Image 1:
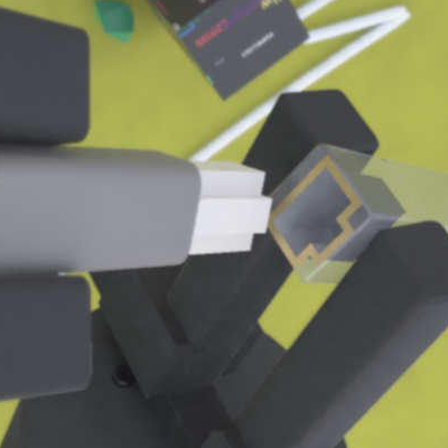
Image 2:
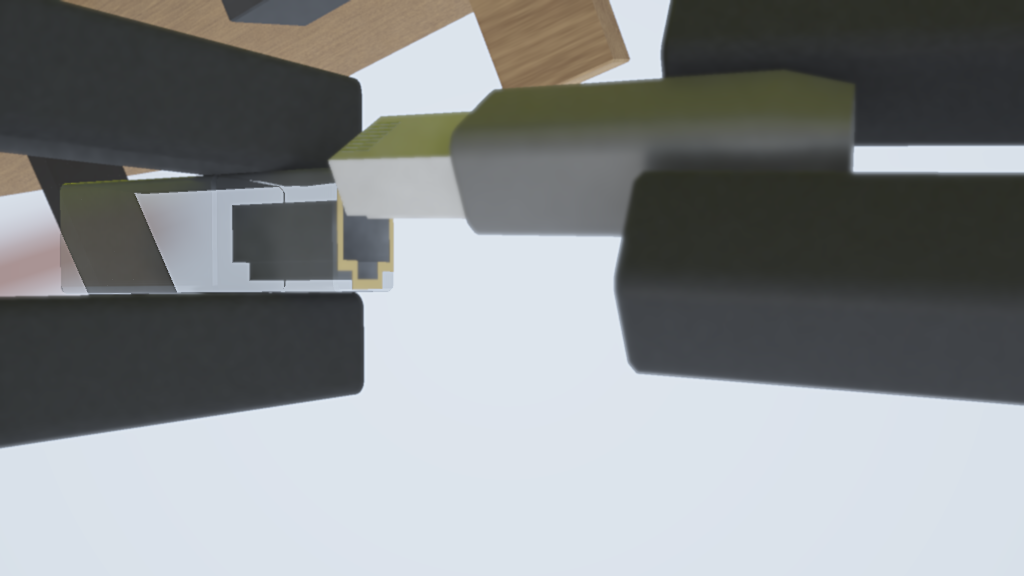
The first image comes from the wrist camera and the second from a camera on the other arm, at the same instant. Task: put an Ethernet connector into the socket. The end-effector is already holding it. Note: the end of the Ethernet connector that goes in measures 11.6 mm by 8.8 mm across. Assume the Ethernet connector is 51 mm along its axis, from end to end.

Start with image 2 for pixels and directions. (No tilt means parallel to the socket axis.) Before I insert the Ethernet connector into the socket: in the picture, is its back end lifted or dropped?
Dropped
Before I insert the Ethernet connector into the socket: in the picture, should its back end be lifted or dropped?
Lifted
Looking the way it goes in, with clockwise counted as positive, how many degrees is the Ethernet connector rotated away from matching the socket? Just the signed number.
-34
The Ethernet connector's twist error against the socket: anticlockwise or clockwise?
The twist error is anticlockwise.
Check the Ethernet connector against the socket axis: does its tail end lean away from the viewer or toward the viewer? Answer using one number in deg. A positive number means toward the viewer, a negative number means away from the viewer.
6
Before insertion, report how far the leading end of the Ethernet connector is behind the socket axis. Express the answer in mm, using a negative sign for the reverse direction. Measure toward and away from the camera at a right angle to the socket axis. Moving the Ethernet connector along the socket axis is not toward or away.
-6
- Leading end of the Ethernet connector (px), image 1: (242, 205)
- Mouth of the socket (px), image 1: (311, 212)
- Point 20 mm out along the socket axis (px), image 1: (219, 199)
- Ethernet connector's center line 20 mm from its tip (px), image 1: (139, 207)
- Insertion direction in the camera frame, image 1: [0.64, 0.04, 0.77]
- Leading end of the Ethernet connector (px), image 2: (362, 164)
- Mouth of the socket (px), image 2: (367, 233)
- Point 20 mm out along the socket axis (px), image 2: (524, 228)
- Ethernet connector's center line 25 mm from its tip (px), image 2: (573, 158)
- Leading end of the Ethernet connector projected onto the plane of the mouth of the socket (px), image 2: (336, 166)
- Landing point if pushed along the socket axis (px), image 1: (255, 207)
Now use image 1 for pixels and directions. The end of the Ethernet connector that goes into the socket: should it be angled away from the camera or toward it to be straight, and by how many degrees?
Away from the camera, 2°
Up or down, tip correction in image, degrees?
Down 6°
